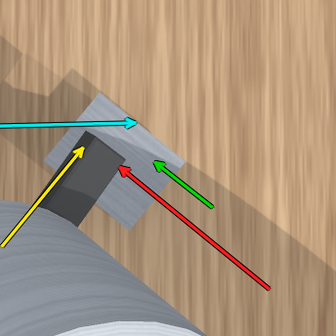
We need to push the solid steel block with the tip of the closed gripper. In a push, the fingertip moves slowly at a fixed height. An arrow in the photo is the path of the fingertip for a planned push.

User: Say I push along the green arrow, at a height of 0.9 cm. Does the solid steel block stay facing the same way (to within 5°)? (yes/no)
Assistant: no

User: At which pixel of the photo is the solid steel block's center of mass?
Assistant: (114, 163)

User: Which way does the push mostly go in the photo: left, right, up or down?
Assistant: left

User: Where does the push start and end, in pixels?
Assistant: From (211, 206) to (155, 162)
